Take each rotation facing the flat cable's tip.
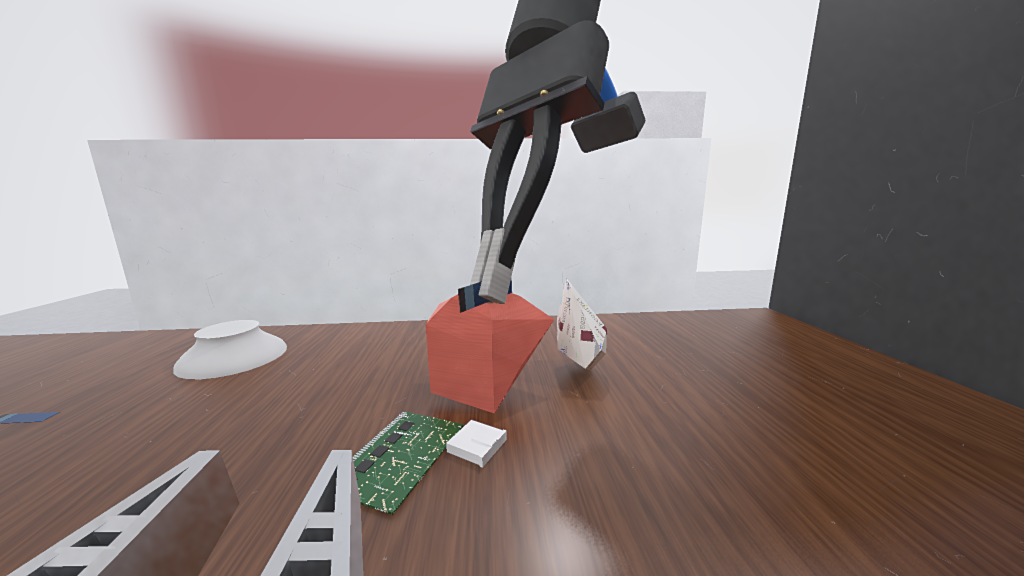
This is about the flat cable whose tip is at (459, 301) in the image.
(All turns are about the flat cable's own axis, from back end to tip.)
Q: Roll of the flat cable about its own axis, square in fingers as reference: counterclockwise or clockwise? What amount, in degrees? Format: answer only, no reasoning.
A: 9° clockwise
